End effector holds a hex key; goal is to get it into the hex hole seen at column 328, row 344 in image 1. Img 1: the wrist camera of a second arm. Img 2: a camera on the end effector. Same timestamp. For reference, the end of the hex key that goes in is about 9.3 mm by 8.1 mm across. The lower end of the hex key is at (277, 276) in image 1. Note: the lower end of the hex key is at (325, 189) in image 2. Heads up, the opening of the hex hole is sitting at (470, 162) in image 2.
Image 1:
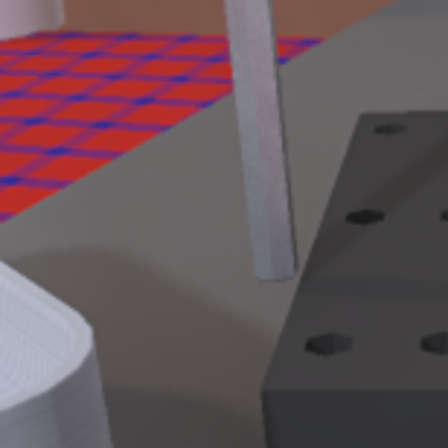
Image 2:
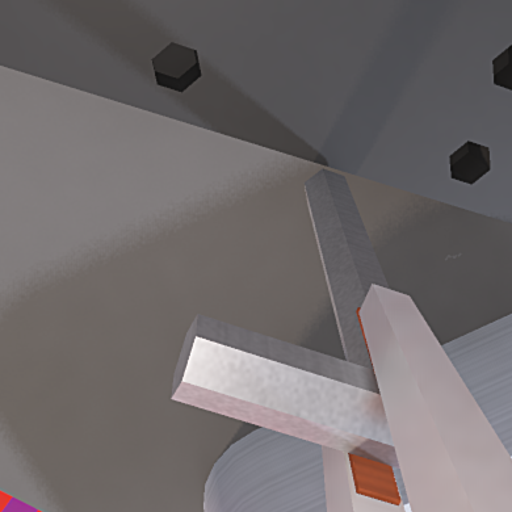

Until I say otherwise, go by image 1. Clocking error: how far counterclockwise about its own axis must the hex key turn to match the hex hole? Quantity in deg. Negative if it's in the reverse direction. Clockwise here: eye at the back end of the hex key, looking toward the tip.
0
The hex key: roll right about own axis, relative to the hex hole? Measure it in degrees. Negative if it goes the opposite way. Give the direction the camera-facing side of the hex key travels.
0
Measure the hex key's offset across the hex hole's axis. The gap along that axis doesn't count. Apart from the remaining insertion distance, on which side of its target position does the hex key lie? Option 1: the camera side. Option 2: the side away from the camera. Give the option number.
2
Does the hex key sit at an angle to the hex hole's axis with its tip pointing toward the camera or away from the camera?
toward
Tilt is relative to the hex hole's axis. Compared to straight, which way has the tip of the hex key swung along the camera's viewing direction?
Toward the camera
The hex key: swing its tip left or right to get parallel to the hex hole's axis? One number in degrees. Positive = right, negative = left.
-1
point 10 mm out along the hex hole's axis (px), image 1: (324, 293)
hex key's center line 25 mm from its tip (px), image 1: (264, 152)
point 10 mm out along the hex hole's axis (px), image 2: (491, 180)
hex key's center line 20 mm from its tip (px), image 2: (338, 229)
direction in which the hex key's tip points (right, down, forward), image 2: [-0.01, -0.30, 0.96]
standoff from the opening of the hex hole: 2 mm
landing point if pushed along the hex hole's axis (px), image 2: (323, 186)
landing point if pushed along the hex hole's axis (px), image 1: (278, 283)
